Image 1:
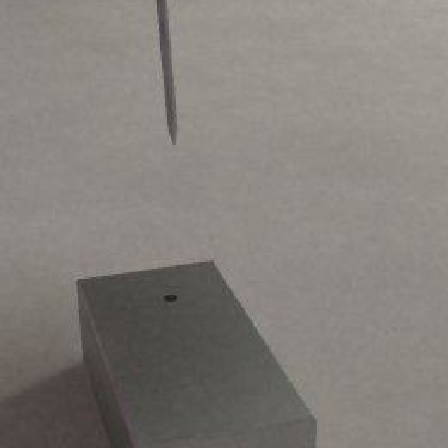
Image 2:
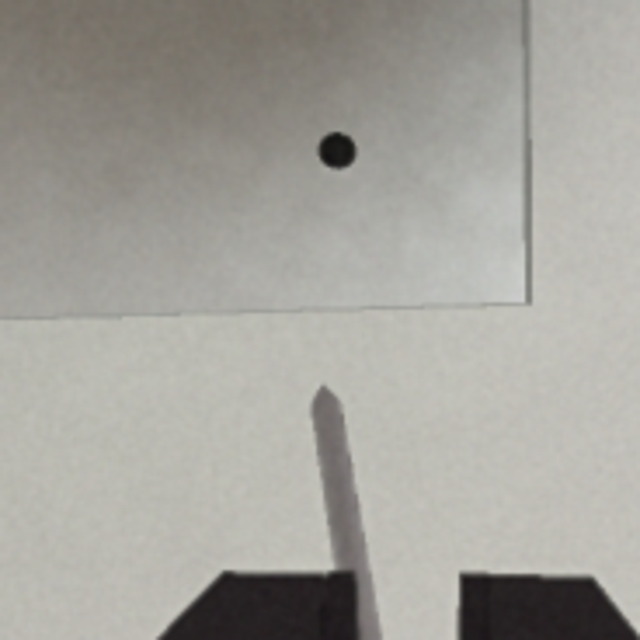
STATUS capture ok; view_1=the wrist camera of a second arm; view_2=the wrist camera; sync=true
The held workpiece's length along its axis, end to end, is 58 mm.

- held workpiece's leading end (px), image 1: (174, 145)
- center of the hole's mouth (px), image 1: (170, 298)
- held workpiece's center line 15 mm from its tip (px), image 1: (168, 73)
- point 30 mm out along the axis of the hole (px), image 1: (165, 174)
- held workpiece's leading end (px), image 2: (322, 386)
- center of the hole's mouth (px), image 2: (337, 151)
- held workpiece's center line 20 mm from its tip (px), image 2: (346, 533)
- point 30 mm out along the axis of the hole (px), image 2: (323, 316)
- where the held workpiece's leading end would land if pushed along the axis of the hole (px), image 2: (339, 176)
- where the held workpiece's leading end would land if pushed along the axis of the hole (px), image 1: (180, 296)
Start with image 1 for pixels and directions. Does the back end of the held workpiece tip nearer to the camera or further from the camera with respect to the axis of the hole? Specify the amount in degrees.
6° further
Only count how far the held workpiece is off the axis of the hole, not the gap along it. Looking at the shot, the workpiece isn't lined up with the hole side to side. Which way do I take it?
Left
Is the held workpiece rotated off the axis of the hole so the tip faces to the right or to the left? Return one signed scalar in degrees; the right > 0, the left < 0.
3
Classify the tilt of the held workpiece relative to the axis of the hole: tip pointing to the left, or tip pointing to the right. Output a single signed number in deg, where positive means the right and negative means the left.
3
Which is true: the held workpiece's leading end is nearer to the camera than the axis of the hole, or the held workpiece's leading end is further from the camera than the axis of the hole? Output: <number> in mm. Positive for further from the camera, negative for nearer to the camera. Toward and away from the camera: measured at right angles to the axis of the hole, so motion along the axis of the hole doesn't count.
0.5
